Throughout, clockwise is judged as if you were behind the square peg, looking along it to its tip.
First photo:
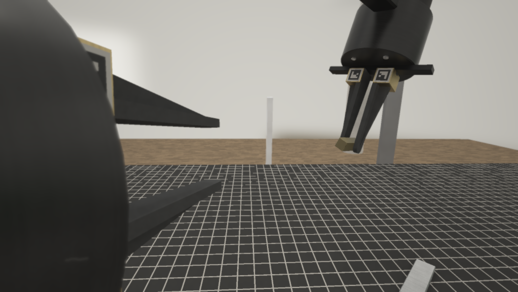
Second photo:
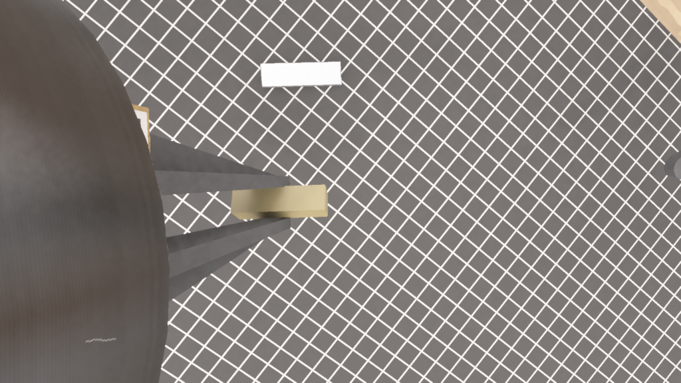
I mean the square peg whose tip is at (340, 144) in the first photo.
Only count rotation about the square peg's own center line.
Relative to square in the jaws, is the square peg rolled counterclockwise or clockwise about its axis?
counterclockwise
